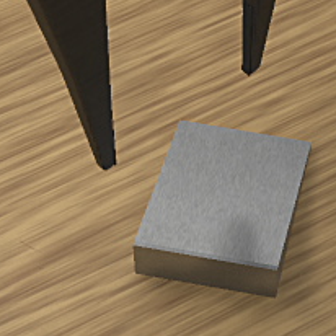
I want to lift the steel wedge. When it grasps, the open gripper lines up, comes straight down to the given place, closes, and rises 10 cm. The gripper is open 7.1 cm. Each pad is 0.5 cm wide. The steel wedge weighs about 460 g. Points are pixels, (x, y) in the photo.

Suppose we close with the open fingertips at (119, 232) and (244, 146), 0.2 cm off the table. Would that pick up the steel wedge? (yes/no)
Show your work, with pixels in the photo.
Way in: a finger hits the steel wedge at (248, 145).
Answer: no
